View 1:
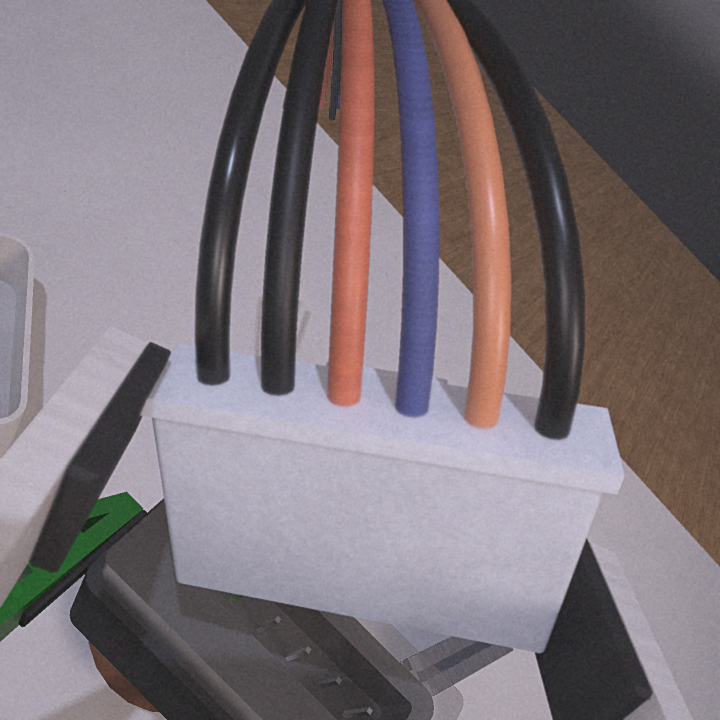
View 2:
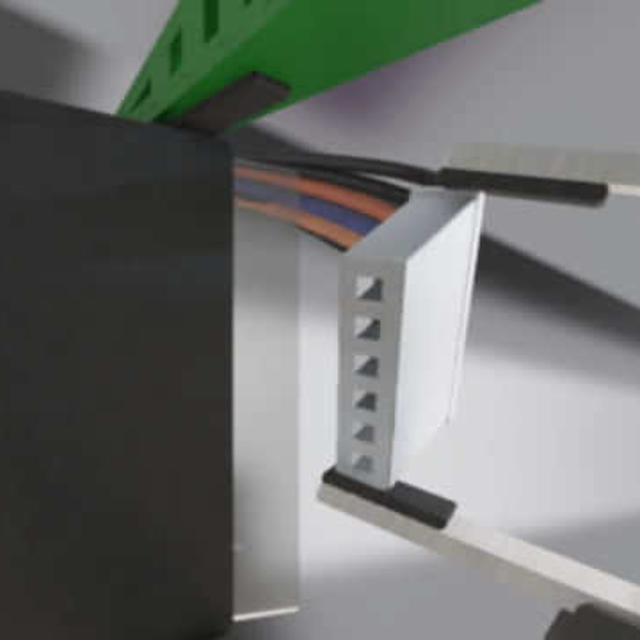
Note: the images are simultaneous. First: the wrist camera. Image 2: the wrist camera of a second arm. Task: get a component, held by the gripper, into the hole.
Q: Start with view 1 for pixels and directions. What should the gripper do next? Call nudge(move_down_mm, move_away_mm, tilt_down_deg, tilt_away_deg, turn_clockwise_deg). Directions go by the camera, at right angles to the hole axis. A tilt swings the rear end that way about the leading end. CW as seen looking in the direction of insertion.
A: nudge(1.9, 1.1, 32, 8, 21)
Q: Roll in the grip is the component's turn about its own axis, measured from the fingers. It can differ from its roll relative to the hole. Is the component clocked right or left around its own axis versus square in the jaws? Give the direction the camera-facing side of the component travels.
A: left
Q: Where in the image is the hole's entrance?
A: [296, 633]
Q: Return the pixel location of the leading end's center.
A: [360, 584]
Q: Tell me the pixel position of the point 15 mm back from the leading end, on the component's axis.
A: [370, 483]
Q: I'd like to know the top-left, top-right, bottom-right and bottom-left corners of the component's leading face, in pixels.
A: [204, 524], [540, 586], [545, 656], [173, 583]
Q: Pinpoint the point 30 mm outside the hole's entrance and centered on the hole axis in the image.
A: [400, 587]
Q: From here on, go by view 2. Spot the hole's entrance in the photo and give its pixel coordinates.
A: [233, 395]
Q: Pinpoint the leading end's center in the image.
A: [365, 383]
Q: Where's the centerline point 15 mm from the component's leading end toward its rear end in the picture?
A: [410, 337]
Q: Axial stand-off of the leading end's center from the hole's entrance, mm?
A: 24.5 mm
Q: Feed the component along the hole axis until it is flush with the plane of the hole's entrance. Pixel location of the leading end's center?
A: [234, 378]
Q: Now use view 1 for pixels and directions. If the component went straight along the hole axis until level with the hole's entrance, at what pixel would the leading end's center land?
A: [284, 622]
